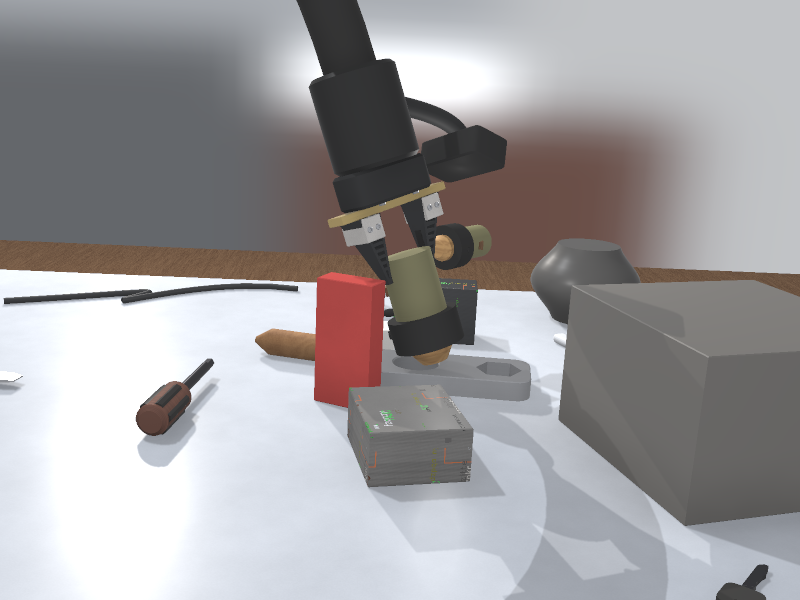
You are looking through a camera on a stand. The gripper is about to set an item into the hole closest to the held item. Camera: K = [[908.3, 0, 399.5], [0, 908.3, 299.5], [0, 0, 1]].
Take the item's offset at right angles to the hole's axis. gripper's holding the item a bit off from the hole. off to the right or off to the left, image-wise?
to the right
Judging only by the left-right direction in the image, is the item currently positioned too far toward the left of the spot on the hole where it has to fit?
No
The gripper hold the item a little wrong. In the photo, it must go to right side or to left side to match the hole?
Left side
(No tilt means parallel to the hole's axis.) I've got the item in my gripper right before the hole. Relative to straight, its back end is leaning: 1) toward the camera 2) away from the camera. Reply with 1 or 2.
2
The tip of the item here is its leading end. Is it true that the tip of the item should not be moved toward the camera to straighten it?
Yes
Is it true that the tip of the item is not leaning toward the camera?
No
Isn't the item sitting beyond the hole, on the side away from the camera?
No
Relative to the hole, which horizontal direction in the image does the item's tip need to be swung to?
Left
